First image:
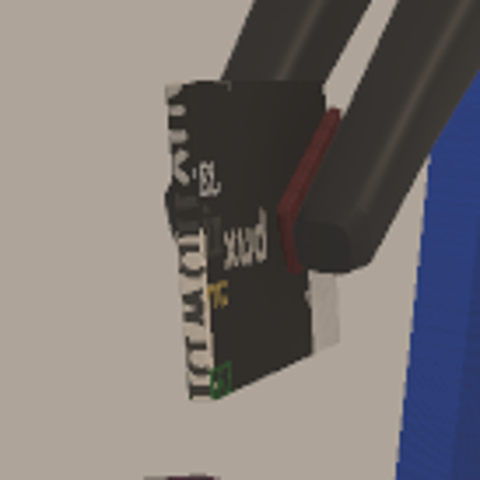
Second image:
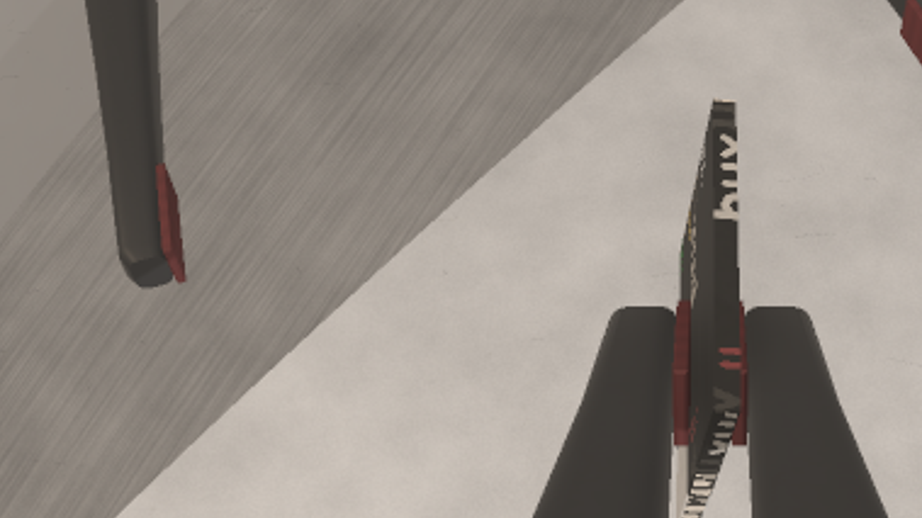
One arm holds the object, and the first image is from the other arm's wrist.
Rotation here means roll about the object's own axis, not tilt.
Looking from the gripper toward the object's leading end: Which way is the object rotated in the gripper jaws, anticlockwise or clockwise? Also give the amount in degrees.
8 degrees clockwise
